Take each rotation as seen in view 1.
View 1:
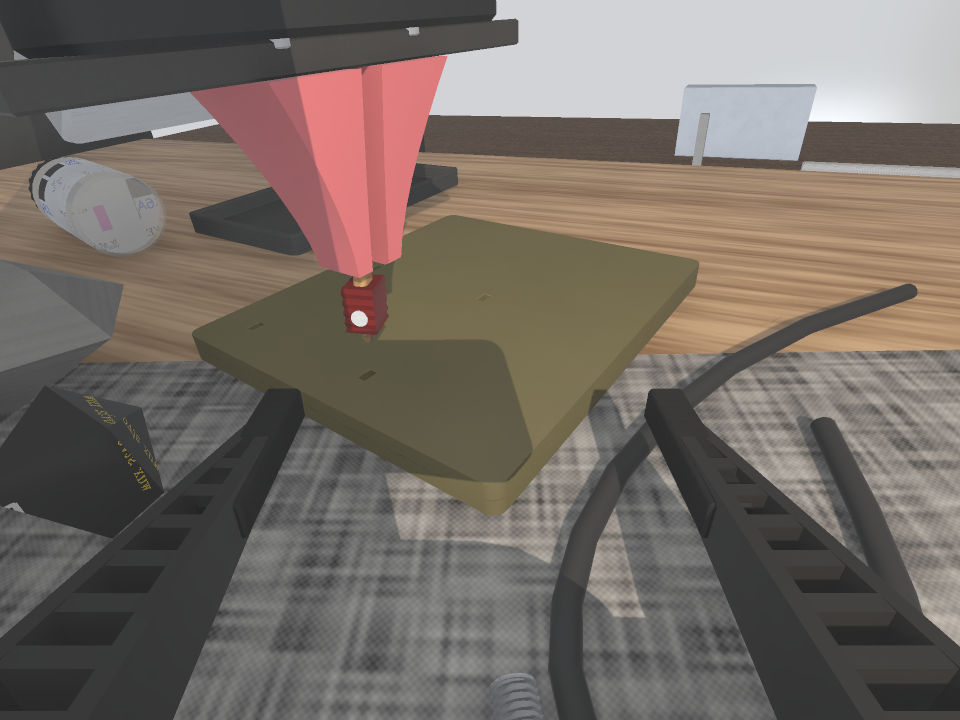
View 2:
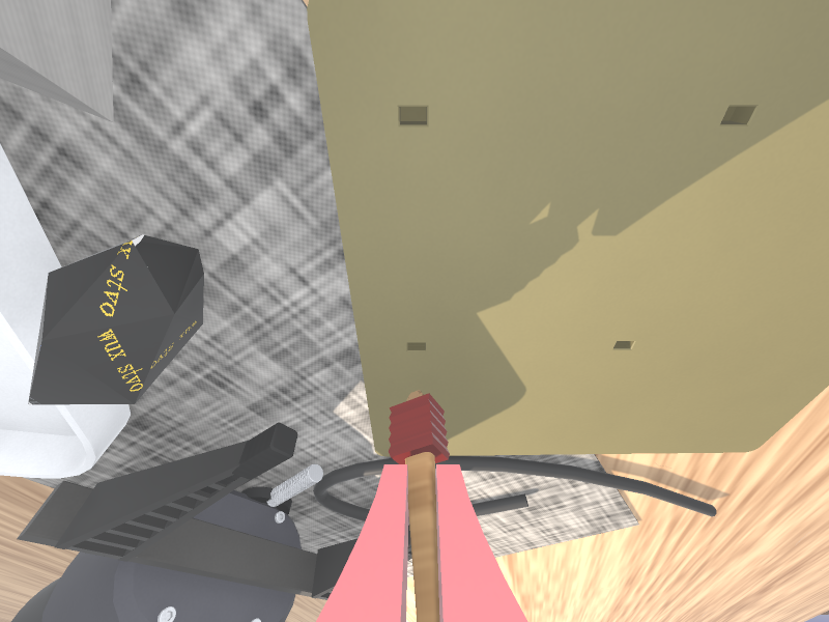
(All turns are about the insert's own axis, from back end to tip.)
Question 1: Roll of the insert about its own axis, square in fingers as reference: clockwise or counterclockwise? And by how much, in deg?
Counterclockwise, 27.4°

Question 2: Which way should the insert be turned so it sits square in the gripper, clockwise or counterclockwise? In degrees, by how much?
Clockwise, 27.4°
